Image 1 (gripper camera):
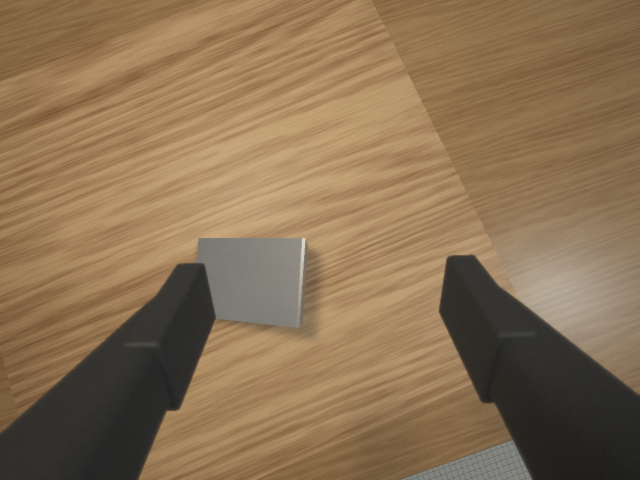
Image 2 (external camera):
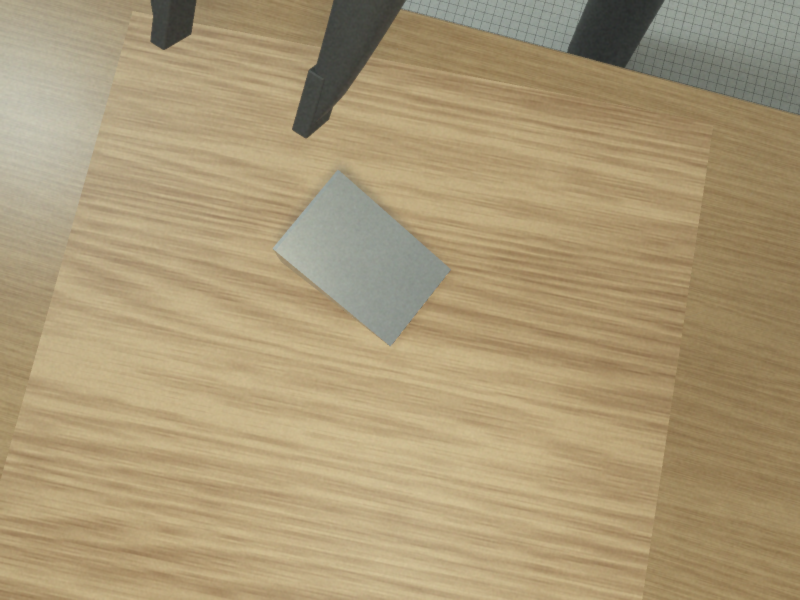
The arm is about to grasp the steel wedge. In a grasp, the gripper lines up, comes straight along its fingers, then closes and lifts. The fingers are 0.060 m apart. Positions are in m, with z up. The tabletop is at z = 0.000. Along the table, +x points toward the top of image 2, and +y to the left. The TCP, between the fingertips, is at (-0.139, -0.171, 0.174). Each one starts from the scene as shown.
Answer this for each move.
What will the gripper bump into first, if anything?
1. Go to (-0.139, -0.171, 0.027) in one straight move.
The steel wedge
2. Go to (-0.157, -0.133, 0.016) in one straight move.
The steel wedge
